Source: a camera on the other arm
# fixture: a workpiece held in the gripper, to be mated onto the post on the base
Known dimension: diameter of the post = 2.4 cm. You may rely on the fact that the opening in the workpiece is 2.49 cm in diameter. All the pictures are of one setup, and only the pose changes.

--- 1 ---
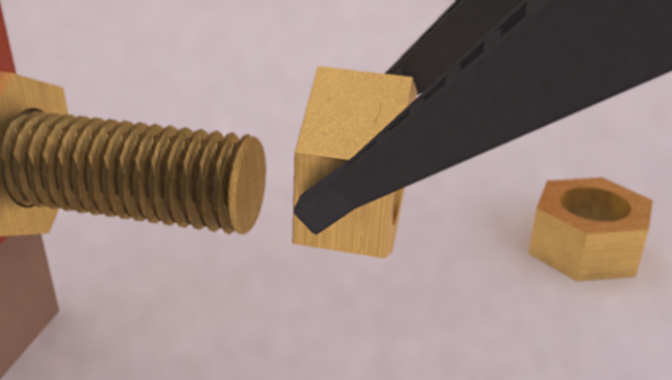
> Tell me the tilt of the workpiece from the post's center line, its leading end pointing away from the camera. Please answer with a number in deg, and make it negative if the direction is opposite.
-3
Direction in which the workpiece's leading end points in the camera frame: [-0.97, -0.16, 0.16]
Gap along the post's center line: 13.8 mm

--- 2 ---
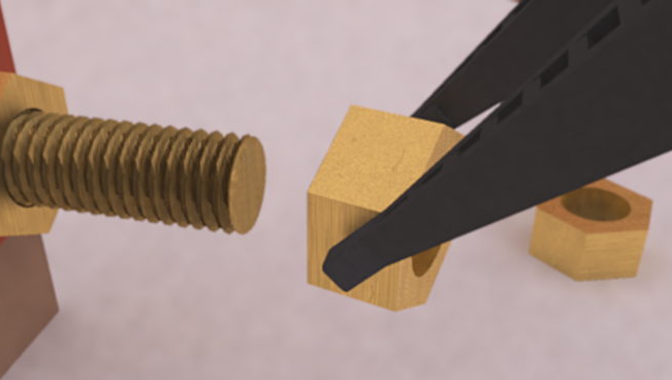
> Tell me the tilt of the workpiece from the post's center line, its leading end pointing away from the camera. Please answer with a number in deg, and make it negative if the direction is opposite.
11
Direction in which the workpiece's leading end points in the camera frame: [-0.88, -0.27, 0.39]
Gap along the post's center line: 23.6 mm
